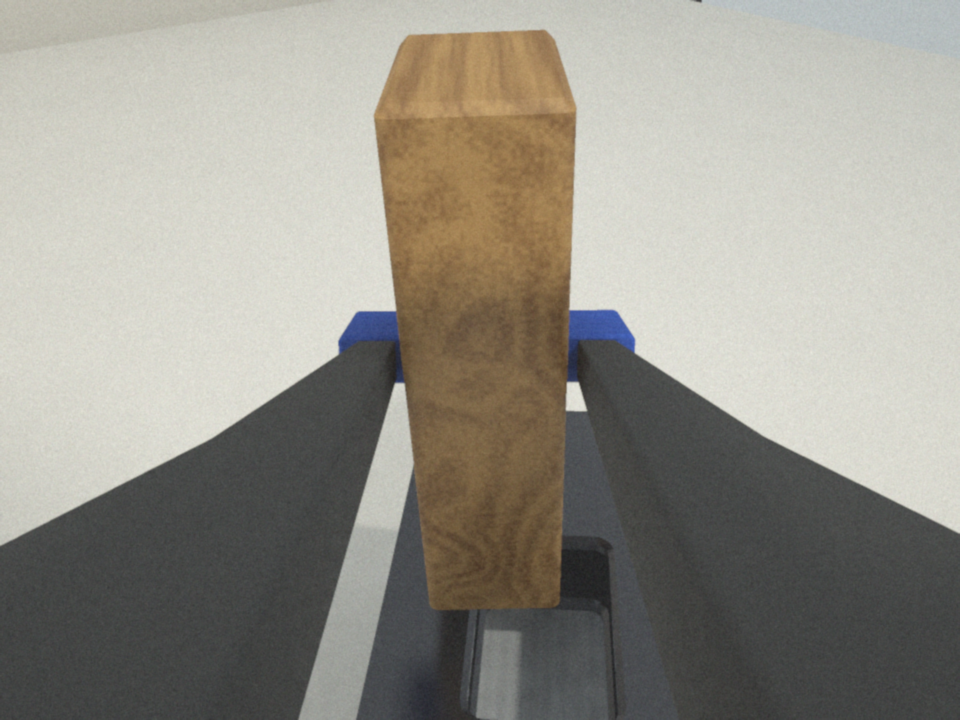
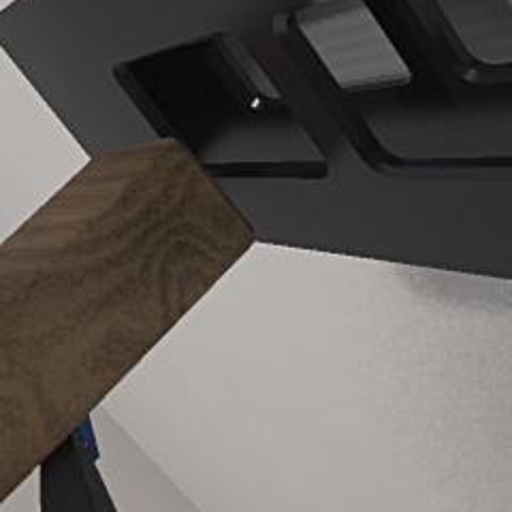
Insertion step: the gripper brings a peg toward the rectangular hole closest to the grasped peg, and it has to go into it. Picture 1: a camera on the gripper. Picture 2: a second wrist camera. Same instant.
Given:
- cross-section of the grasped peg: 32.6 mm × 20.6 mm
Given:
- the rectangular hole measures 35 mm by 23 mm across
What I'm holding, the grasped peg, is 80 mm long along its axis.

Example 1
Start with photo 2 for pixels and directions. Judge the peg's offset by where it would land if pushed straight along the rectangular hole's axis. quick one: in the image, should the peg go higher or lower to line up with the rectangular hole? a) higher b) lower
a

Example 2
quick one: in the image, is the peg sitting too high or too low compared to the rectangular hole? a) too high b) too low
b

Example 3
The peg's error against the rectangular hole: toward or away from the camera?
Away

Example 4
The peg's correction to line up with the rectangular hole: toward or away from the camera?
Toward

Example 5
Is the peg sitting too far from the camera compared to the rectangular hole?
Yes

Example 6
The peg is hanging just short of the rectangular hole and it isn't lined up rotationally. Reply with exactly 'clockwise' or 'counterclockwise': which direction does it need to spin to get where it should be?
clockwise

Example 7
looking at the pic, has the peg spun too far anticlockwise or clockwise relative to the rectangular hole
anticlockwise
